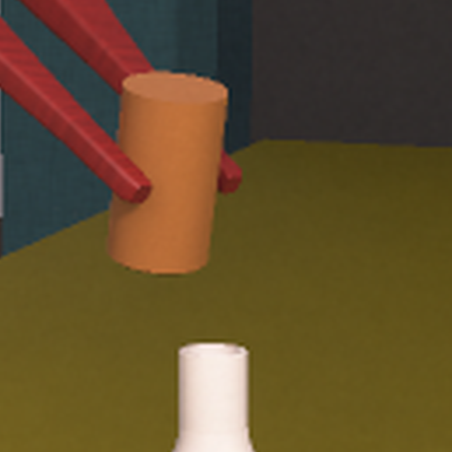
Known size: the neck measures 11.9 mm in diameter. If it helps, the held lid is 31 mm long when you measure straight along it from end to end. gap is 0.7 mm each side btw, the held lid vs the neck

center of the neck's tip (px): (212, 349)
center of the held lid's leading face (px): (156, 254)
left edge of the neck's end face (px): (178, 349)
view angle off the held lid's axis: 68°
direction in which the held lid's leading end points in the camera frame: [-0.05, 0.94, 0.35]
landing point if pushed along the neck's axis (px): (157, 344)
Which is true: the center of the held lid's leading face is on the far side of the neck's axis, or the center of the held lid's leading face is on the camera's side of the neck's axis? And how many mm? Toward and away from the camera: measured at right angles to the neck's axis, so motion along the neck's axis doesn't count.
Hard to tell from this view: probably between 0.0 mm and 14.0 mm to the far side. I'd look again from closer, or from another side.
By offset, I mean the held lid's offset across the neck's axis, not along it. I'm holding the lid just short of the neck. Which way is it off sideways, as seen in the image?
Left.
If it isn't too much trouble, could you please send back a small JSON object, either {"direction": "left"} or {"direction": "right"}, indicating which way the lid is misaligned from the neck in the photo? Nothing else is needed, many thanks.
{"direction": "left"}
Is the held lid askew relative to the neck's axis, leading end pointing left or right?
left
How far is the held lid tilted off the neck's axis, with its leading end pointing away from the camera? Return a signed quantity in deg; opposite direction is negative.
15
